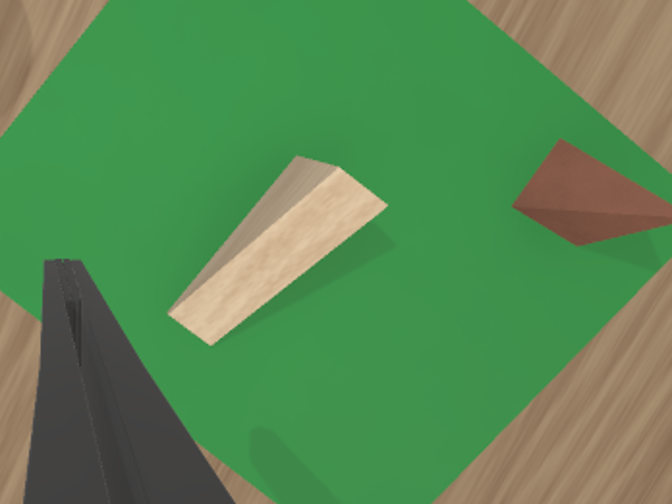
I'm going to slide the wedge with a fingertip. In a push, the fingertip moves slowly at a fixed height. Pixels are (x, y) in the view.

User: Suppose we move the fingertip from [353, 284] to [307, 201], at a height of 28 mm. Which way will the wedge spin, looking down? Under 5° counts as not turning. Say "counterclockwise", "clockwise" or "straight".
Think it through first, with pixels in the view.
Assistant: In the view, it goes mostly up.
The center of mass is at [282, 235]. Projected to the push's height, it's at [293, 241].
The push's line passes right of the center of mass.
Pushing up, right of the center of mass, turns it counterclockwise.
Answer: counterclockwise
